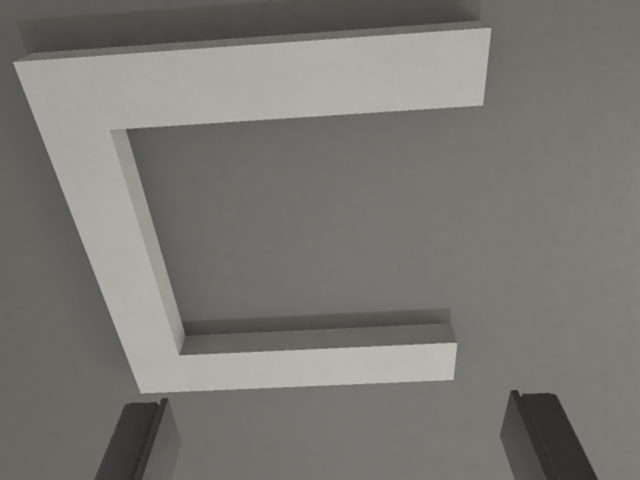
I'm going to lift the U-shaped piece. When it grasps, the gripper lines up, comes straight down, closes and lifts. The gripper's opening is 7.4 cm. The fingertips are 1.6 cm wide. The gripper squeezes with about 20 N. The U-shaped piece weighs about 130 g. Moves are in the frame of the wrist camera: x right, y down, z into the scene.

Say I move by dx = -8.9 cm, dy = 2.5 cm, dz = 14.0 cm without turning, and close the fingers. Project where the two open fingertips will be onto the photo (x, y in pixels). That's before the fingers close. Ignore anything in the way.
[79, 371] and [224, 367]

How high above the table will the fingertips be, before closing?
0.7 cm

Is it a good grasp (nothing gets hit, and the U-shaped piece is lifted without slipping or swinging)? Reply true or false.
false
